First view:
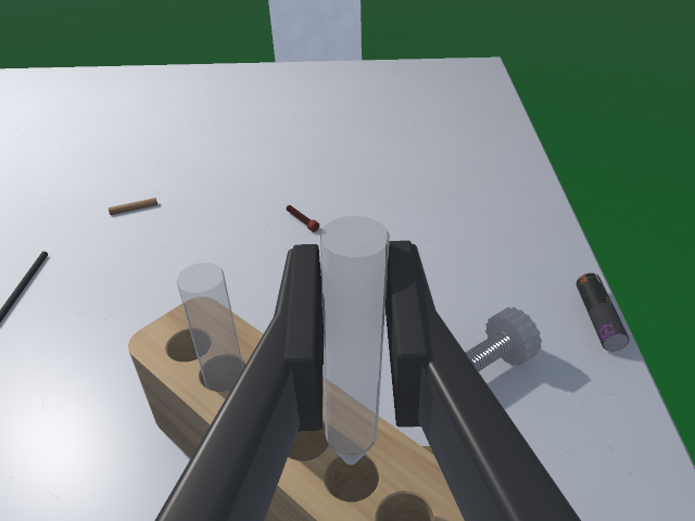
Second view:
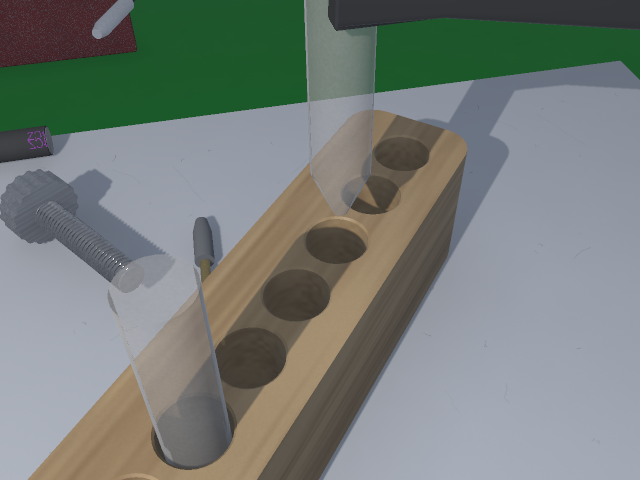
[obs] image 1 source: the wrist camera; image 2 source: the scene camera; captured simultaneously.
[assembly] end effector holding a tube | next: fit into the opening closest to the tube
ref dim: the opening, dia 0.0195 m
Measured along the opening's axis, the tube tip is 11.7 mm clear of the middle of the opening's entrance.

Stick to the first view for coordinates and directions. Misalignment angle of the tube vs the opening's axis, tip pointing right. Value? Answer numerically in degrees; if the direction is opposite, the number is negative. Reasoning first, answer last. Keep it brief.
Tip at (350, 459)
50 mm back along its center line: (352, 361)
If it were straight, that would be at (345, 361)
The difference has a component of 7.0 px right
At about 3.39 px/mm, that's 7.0 / 3.39 = 2.1 mm
Its top leans asin(2.1 / 50) = 2° that way, so its tip points left
So: -2
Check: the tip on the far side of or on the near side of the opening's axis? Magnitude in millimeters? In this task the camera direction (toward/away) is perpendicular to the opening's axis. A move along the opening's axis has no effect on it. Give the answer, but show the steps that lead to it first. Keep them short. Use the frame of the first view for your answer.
The first view: tip at (350, 459), opening at (352, 475)
The second view: tip at (340, 211), opening at (336, 239)
Let g be the gap along the axis, d the offset away from the first view's camera, and s the offset to the right in the first view
s ≈ -0.1 mm
In the first view it looks 5.3 mm out along the axis: 0.53 g + 0.85 d = 5.3
In the second view it looks 8.4 mm out along the axis: 0.7 g - 0.22 d + 0.68 s = 8.4
Solving: g = 11.8 mm, d = -1.1 mm
So: near side, 1.1 mm
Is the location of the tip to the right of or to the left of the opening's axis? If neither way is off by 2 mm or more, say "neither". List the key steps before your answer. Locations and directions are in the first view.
Tip at (350, 459), opening at (352, 475)
Gap along the axis ≈ 11.7 mm
Pushed straight in, it lands at (352, 478)
Its miss has a component of 0.1 px left
Scale that way ≈ 2.79 px/mm
Offset = 0.1 / 2.79 = 0.0 mm
So: neither
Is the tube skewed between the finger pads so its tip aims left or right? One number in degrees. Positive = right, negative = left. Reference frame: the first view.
-2
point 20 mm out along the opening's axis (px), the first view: (350, 442)
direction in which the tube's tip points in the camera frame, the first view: [-0.01, 0.78, 0.62]
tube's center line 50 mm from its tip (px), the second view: (340, 57)
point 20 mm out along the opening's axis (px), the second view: (337, 190)
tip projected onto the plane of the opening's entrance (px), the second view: (339, 238)
